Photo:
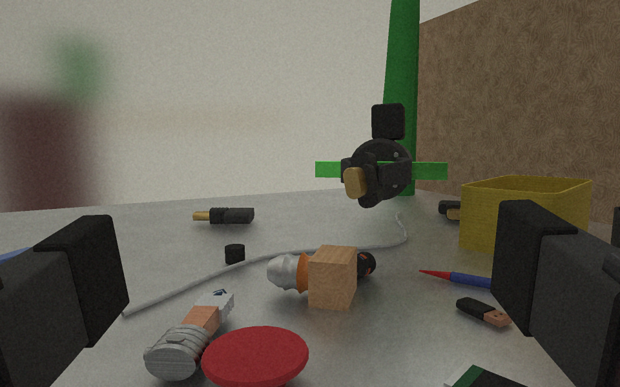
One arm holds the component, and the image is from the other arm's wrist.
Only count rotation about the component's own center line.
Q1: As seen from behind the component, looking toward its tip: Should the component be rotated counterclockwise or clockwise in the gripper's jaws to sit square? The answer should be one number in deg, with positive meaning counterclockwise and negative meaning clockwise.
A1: 12
